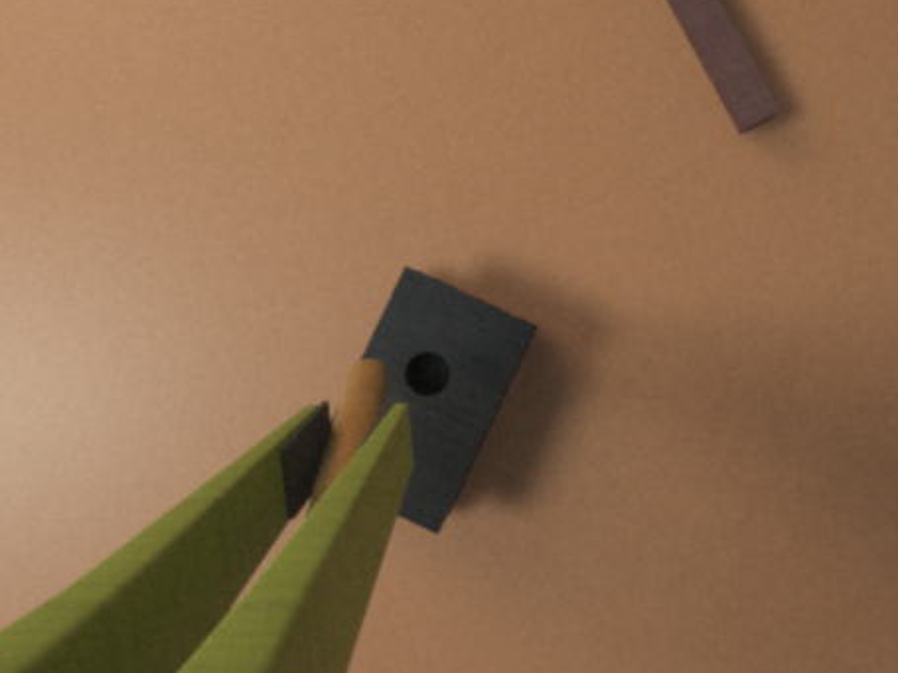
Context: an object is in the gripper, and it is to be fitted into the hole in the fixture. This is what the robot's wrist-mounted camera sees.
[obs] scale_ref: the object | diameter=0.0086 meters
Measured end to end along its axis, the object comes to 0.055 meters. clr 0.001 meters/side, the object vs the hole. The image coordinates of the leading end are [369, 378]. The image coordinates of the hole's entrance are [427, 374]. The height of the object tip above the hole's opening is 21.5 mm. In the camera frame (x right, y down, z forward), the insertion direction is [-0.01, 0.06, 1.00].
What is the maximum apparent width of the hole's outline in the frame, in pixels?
46

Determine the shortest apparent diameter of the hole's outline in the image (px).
45

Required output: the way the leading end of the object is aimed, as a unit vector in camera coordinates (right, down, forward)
[-0.13, -0.29, 0.95]

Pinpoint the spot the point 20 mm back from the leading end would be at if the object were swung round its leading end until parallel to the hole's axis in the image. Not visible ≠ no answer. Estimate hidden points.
[345, 384]

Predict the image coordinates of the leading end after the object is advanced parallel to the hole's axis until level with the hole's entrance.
[390, 372]

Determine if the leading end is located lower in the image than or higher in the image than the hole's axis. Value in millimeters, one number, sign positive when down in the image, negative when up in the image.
-0.4

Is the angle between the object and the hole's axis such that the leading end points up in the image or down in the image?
up

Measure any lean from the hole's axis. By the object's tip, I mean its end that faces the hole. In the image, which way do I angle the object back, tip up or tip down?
Tip down

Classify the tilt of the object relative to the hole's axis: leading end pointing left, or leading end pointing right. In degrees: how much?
6.6° left

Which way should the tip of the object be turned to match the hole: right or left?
Right
